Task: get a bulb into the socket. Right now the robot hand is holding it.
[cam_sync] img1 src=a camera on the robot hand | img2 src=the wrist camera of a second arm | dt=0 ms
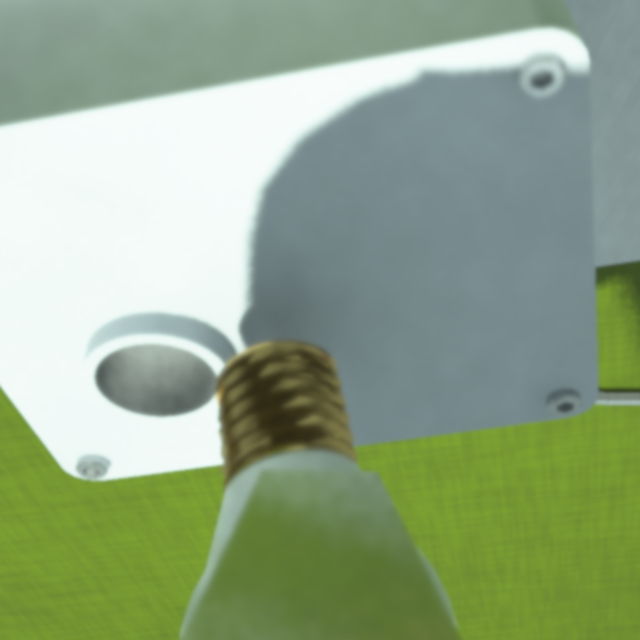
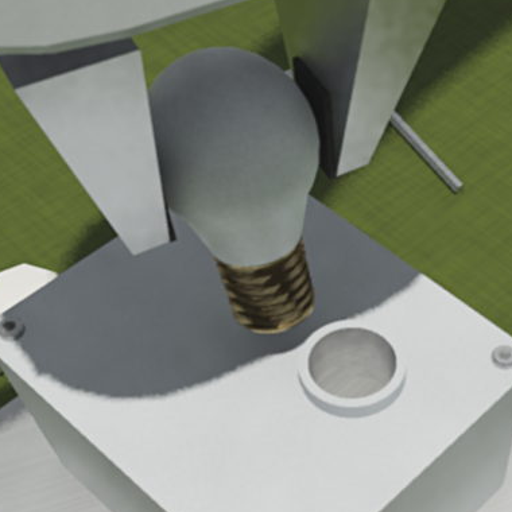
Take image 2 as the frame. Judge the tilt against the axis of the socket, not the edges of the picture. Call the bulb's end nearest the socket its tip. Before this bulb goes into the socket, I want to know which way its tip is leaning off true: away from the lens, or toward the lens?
Toward the lens
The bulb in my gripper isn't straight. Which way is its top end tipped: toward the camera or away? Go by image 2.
Away from the camera.
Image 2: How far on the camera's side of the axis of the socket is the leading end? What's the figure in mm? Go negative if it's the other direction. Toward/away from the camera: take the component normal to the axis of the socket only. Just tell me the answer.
-13
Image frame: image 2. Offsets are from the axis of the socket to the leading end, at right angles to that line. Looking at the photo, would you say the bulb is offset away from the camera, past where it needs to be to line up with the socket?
Yes
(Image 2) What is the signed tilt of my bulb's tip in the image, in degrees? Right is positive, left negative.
5°
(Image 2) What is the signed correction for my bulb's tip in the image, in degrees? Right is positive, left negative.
-5°
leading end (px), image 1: (276, 376)
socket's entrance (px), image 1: (156, 381)
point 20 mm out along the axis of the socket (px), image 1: (135, 514)
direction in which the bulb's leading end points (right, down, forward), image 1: [-0.18, -0.62, 0.76]
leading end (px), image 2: (274, 305)
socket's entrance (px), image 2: (352, 362)
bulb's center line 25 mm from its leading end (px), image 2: (245, 198)
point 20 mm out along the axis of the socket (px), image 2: (348, 293)
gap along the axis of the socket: 4 mm
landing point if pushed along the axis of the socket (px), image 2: (276, 319)
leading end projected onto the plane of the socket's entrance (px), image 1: (277, 351)
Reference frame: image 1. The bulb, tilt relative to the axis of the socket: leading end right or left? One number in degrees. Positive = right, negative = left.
-9
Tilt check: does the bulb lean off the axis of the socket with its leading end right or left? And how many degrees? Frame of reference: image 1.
9 deg left
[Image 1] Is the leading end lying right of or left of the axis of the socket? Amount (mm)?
16 mm right
